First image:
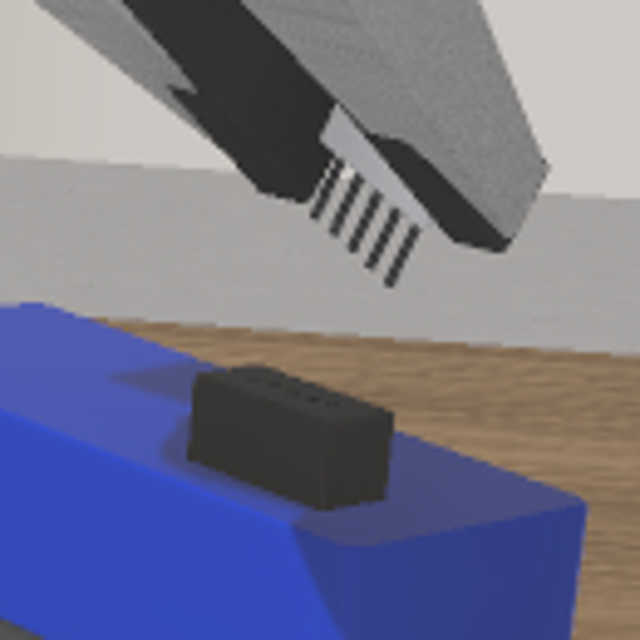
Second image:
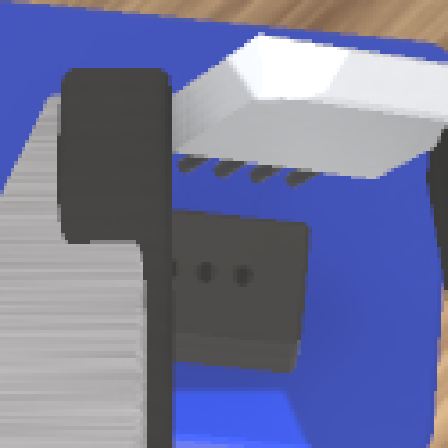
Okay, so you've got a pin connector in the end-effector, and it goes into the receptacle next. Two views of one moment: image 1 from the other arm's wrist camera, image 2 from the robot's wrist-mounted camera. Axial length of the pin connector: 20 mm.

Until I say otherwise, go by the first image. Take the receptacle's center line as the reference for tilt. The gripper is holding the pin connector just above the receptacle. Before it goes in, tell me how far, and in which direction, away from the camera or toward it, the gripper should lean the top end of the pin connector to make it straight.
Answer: 18 degrees, away from the camera

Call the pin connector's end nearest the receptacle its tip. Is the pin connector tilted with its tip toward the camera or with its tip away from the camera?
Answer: It's tilted 18° with its tip away from the camera.

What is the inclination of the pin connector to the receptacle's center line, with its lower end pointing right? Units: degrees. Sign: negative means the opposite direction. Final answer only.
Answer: -17

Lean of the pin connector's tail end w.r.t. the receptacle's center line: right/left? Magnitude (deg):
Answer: 17 degrees right
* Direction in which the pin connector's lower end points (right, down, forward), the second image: [-0.41, 0.31, 0.86]
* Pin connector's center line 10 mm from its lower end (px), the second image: (292, 127)
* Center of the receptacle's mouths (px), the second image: (169, 267)
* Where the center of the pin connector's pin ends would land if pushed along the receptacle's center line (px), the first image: (337, 396)
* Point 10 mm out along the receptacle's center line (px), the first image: (303, 284)
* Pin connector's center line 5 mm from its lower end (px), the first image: (372, 205)
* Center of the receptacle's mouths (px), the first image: (293, 391)
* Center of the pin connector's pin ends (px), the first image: (351, 250)
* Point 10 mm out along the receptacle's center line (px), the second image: (169, 223)
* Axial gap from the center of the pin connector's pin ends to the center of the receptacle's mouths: 13.6 mm
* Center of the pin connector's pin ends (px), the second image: (220, 170)

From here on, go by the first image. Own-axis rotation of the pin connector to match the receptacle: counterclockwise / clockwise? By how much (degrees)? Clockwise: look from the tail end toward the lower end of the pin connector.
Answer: 7 degrees clockwise
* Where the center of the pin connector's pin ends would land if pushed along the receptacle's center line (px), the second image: (217, 235)

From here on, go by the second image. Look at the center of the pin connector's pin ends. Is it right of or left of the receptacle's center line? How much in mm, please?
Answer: 3.2 mm right

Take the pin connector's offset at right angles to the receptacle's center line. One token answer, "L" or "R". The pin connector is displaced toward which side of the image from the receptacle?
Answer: R

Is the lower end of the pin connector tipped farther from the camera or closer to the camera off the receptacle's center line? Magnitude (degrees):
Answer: 1 degree farther

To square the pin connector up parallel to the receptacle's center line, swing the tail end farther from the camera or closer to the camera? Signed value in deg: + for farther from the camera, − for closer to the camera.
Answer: +1
